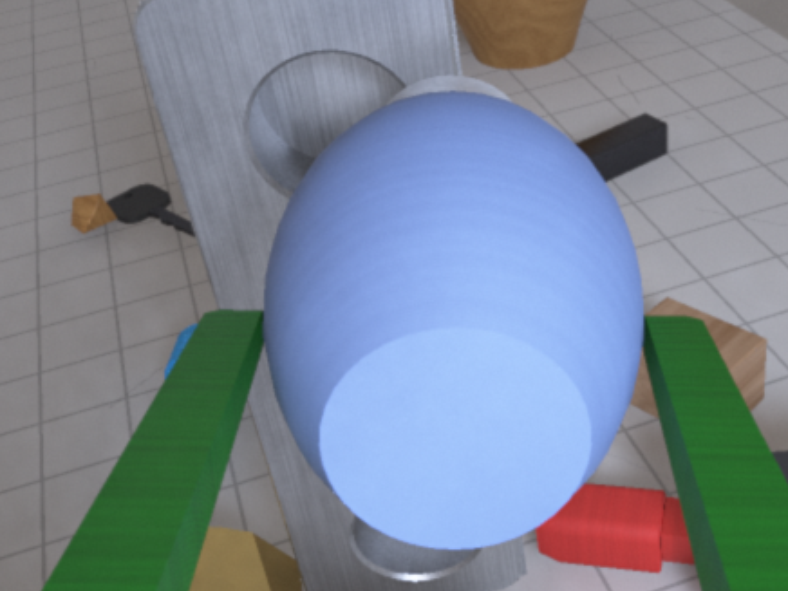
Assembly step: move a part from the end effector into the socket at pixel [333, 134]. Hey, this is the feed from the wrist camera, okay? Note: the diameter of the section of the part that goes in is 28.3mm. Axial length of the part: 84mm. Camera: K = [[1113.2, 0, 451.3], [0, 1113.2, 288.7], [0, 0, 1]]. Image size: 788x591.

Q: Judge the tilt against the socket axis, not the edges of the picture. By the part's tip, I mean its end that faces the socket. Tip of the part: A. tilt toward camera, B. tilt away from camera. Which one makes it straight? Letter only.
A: A
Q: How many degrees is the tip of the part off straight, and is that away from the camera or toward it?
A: 7°, away from the camera
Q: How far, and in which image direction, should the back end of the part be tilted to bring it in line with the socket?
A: 3° to the right
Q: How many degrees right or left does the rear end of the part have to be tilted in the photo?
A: 3° right.
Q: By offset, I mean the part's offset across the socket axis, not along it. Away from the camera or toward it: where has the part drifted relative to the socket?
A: Toward it
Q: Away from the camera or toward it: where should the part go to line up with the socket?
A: Away from it
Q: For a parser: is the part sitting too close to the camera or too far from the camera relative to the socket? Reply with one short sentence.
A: It is too close to the camera.
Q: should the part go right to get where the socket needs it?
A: no
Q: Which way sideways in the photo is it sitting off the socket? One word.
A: right
